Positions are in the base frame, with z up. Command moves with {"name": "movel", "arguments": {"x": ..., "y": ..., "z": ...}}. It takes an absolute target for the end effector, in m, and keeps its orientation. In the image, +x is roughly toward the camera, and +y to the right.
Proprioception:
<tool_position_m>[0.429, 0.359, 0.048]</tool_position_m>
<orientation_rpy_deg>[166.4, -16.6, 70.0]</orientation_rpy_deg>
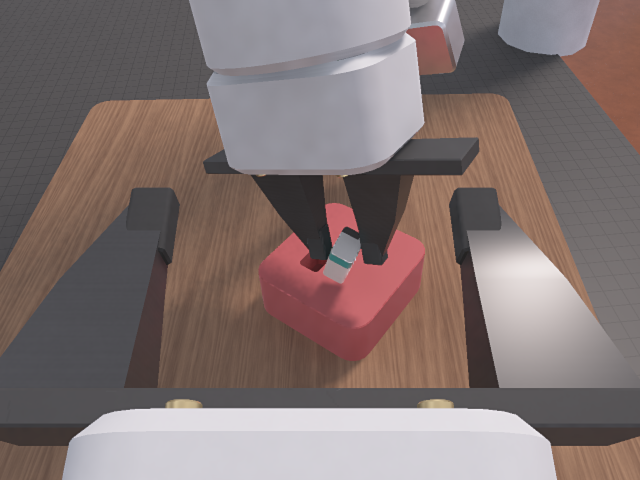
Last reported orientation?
[166.4, -16.6, 70.0]
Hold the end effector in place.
{"name": "movel", "arguments": {"x": 0.429, "y": 0.359, "z": 0.048}}
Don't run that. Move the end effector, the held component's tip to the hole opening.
{"name": "movel", "arguments": {"x": 0.415, "y": 0.348, "z": 0.037}}
